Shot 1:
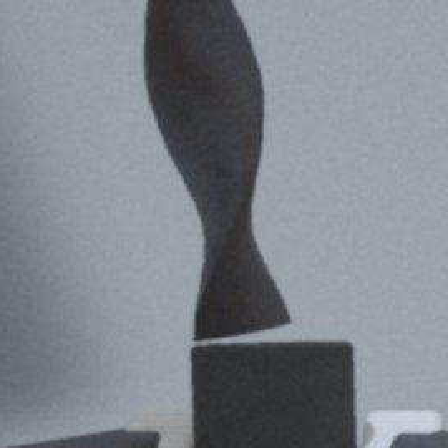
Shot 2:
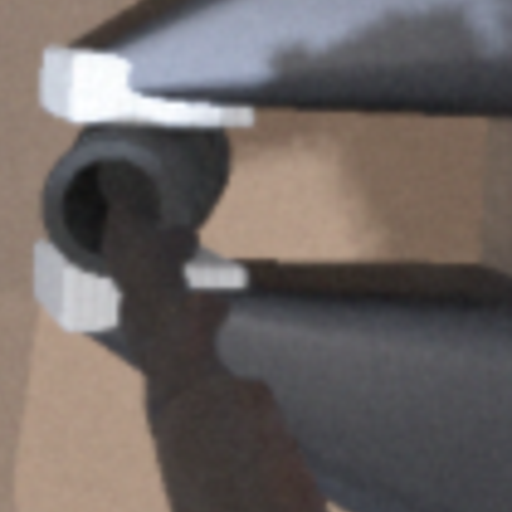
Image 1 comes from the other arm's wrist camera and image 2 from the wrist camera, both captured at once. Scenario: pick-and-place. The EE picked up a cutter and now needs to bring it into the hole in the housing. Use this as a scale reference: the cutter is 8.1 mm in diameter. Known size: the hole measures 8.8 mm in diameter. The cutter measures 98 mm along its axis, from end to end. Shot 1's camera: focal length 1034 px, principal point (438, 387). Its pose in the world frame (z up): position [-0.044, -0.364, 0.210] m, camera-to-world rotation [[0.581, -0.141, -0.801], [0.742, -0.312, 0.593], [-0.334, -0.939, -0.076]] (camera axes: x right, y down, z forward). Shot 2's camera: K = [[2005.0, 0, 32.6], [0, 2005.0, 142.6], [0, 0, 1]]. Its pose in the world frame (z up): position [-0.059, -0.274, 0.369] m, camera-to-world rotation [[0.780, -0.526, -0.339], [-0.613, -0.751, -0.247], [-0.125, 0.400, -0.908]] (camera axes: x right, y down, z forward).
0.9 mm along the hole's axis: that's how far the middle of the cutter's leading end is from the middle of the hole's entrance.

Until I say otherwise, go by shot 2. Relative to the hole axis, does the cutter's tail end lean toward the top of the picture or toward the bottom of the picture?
down
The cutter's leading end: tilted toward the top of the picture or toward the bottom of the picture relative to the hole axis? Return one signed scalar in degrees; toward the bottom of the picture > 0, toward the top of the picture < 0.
-5
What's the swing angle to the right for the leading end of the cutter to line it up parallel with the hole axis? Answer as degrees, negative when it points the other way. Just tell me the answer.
+11
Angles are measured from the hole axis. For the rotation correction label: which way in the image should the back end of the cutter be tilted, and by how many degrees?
Left, 11°
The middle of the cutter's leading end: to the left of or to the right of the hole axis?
right
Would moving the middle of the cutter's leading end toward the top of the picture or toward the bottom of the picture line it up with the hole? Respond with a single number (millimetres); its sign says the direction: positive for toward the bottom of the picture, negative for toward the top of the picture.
-1.8
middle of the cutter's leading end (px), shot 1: (243, 330)
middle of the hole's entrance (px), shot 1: (272, 342)
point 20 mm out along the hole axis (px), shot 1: (264, 82)
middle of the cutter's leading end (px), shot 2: (145, 230)
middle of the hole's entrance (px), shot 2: (111, 207)
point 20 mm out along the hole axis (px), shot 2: (78, 241)
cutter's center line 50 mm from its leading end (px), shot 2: (212, 416)
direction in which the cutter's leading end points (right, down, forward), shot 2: [-0.03, -0.19, 0.98]
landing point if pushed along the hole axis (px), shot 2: (146, 228)
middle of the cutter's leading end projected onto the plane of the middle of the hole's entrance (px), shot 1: (244, 343)
